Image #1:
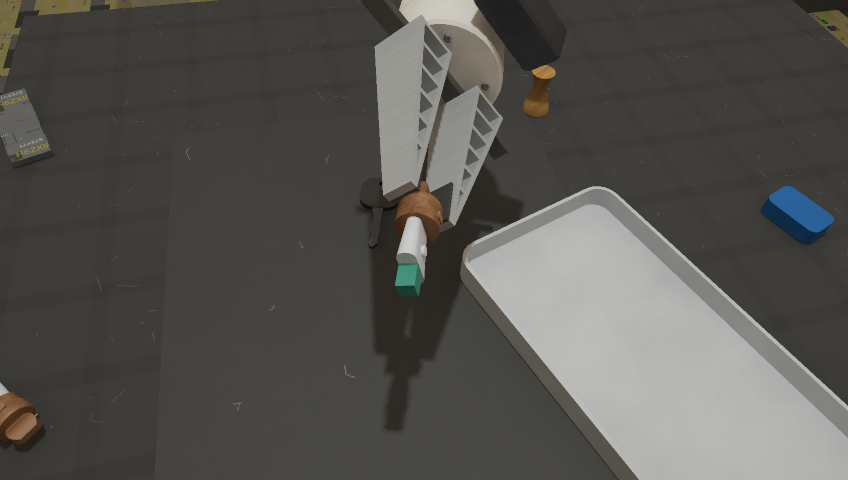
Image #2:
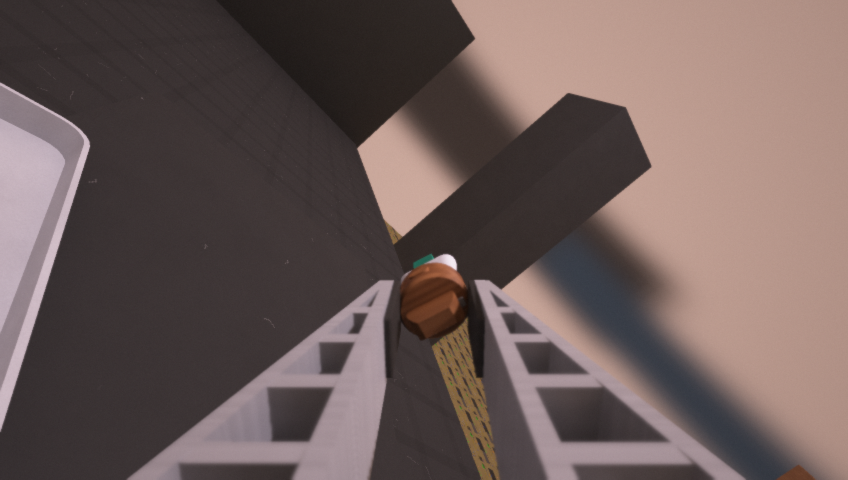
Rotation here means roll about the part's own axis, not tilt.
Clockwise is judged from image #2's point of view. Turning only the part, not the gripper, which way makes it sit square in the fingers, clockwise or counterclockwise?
Clockwise

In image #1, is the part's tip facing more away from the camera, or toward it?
Toward
